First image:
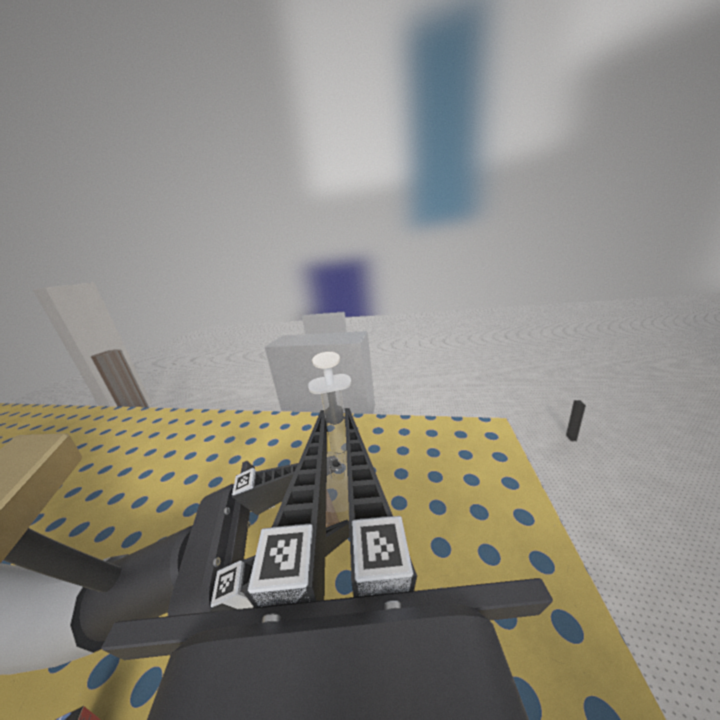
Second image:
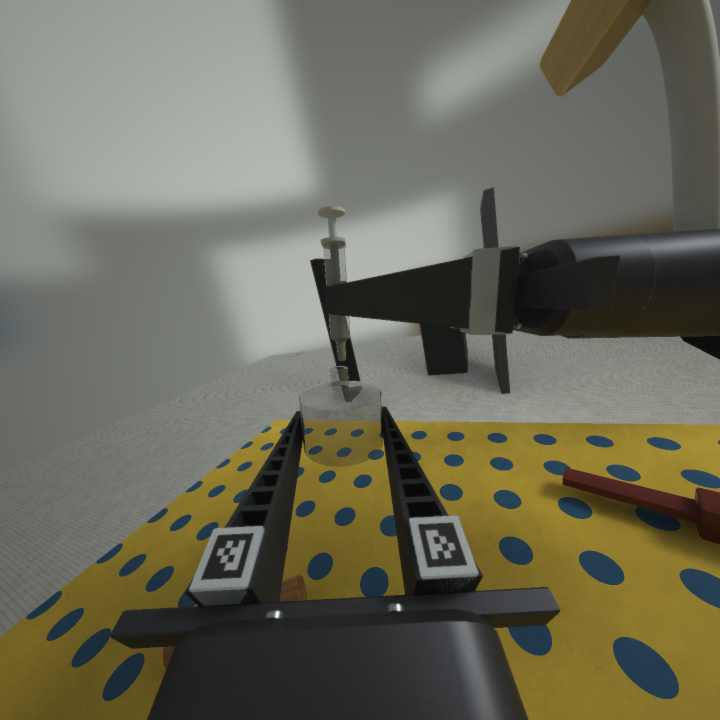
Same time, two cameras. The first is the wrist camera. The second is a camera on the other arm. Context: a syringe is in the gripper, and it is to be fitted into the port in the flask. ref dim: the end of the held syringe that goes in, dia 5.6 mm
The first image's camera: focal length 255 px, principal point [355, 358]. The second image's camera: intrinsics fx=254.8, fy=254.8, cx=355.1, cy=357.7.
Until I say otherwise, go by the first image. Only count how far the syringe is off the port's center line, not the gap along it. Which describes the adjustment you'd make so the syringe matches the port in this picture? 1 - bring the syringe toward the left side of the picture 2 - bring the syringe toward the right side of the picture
1
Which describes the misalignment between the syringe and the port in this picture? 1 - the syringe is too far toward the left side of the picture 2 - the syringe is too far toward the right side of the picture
2
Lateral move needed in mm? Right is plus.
-3.8 mm
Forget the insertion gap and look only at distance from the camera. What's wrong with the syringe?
Too close to the camera.
